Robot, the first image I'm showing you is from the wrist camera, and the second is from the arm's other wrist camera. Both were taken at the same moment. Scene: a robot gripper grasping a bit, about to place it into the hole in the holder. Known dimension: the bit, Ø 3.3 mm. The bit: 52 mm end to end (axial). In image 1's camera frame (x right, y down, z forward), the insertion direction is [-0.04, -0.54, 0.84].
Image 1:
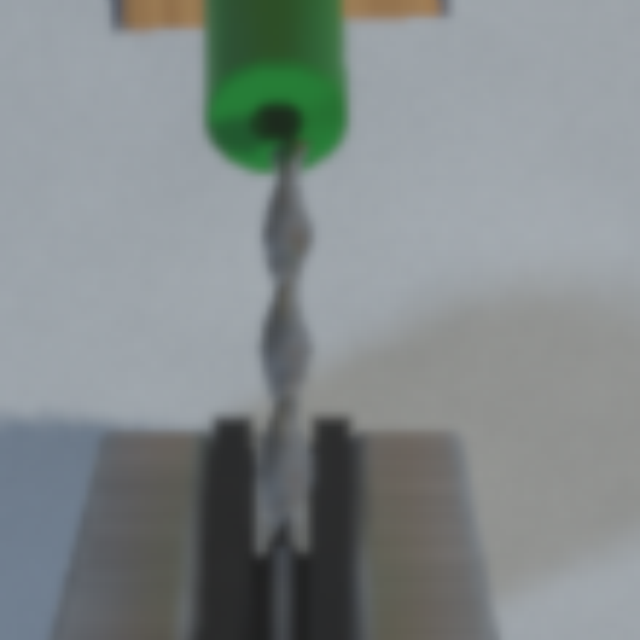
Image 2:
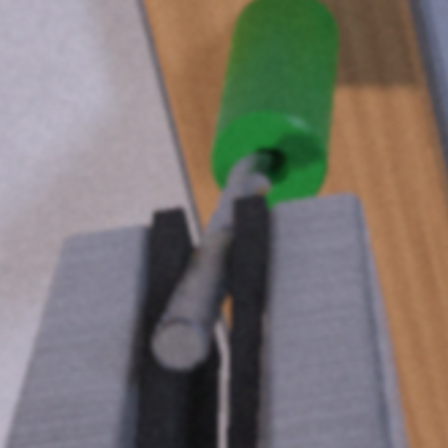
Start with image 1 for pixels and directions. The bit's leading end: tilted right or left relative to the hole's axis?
Right
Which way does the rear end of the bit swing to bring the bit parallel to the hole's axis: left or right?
Right
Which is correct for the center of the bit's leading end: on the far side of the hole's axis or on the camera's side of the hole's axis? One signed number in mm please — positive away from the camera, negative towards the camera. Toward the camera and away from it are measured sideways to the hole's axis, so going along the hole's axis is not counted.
0.8
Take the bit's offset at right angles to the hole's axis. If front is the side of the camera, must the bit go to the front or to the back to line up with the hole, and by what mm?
To the front, 0.8 mm.
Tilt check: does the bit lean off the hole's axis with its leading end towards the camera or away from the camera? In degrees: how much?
Towards, 17°
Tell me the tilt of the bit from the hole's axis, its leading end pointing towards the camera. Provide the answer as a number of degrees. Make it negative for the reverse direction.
17
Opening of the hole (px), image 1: (276, 122)
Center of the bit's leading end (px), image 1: (289, 149)
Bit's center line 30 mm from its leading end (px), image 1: (283, 580)
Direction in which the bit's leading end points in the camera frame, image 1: [0.00, -0.76, 0.65]
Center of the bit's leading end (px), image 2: (255, 169)
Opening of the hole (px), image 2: (268, 166)
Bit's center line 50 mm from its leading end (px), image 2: (182, 338)
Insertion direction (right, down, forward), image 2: [0.06, -0.31, 0.95]
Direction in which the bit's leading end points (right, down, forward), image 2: [0.08, -0.03, 1.00]
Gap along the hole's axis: 1.7 mm
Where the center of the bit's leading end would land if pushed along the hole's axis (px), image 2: (257, 158)
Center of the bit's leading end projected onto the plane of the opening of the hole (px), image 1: (289, 132)
